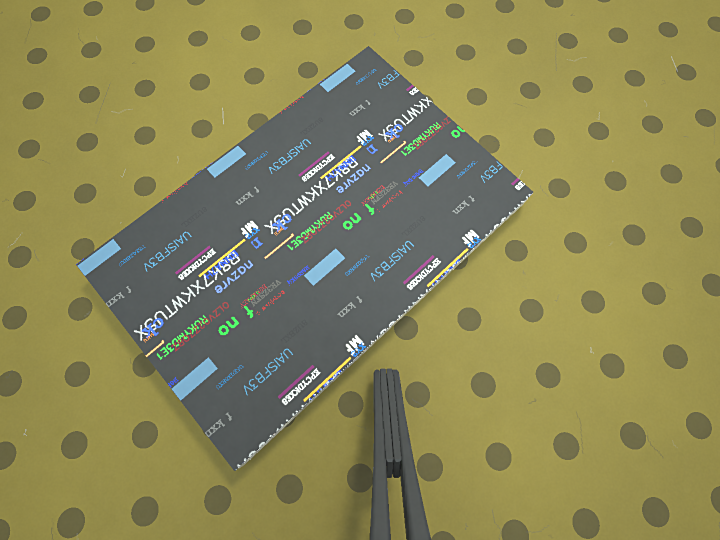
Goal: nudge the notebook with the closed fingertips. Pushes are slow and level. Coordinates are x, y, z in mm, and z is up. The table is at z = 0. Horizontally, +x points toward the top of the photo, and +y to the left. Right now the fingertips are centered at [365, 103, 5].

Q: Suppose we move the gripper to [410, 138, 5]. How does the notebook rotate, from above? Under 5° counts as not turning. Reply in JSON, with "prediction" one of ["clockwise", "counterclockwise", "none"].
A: {"prediction": "clockwise"}

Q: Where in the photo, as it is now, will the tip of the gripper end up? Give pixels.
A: [292, 256]

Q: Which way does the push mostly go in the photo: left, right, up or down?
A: up

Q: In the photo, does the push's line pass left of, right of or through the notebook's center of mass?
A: Left of it

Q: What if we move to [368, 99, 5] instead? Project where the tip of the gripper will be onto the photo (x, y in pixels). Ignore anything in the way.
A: [395, 368]

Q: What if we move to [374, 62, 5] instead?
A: [496, 351]

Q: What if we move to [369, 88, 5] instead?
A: [425, 364]
